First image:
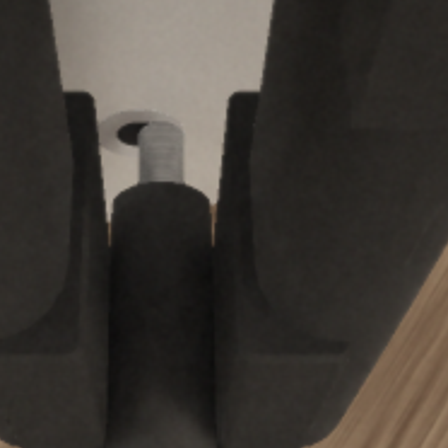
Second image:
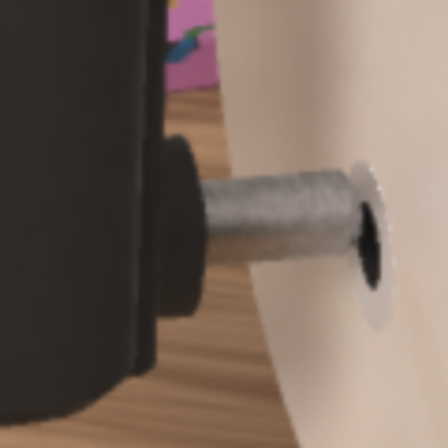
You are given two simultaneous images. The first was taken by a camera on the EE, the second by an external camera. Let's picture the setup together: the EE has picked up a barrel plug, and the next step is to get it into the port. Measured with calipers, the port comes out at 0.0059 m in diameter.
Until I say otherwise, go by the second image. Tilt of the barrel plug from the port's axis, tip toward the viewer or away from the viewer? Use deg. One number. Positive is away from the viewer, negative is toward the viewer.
0.7

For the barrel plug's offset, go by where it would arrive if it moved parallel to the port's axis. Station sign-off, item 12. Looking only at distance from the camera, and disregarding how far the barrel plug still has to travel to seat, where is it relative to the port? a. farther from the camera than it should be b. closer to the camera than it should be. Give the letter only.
b

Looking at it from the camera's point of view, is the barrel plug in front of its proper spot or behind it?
front

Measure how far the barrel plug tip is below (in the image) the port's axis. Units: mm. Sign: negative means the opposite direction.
-2.4

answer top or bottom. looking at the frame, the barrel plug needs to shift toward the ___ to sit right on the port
bottom

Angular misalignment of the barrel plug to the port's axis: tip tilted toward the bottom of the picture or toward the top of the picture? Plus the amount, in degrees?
Down, 2.6°

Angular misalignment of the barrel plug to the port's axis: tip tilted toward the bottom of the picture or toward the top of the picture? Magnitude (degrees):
Down, 2.6°
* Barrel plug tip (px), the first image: (161, 130)
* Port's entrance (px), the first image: (140, 134)
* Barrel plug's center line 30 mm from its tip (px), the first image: (161, 362)
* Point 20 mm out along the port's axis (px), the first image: (139, 279)
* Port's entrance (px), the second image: (369, 245)
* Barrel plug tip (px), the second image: (353, 210)
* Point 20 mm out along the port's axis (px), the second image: (64, 287)
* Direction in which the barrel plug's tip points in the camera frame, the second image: [0.91, -0.02, 0.41]
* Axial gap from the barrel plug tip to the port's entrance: 1.9 mm
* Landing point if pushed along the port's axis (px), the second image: (380, 207)
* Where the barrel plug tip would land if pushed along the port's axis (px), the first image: (161, 117)
